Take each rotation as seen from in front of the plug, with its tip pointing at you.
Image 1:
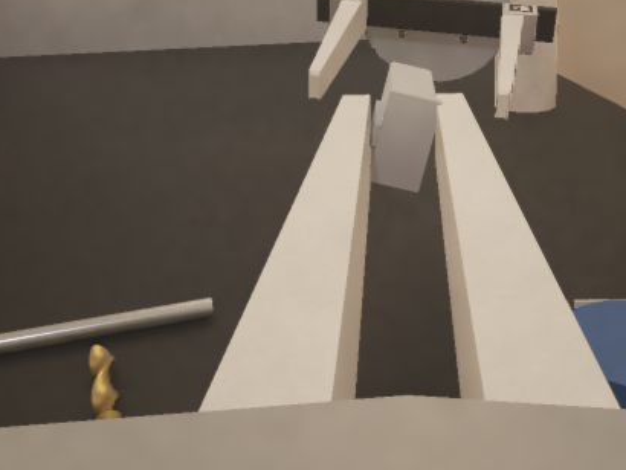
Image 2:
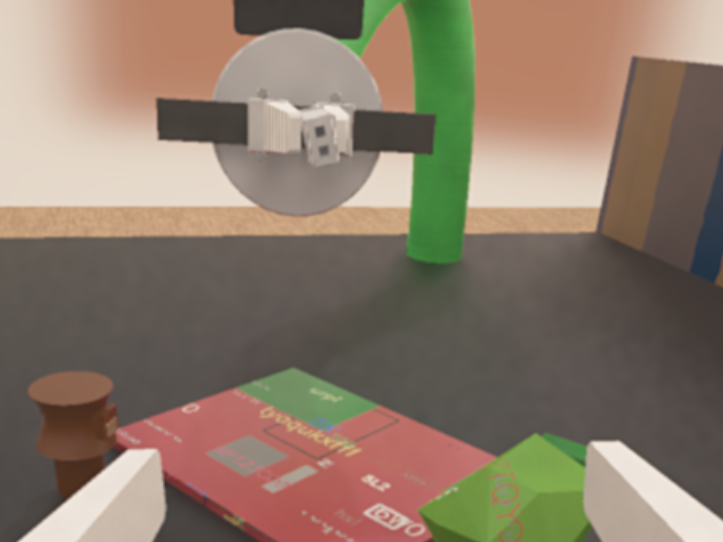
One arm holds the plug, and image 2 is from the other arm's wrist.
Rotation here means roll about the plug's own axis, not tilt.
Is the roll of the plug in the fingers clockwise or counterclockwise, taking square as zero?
Counterclockwise

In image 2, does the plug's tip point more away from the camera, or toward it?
Toward
